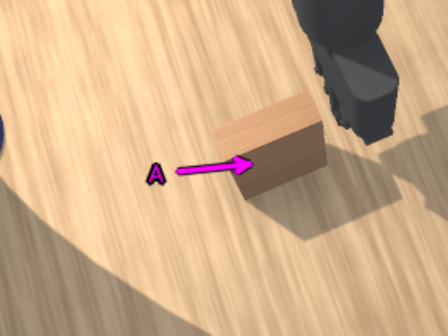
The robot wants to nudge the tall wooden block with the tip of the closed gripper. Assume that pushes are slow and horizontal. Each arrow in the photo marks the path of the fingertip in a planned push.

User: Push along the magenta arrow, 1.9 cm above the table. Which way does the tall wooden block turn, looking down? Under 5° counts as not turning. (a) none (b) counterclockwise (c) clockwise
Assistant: a
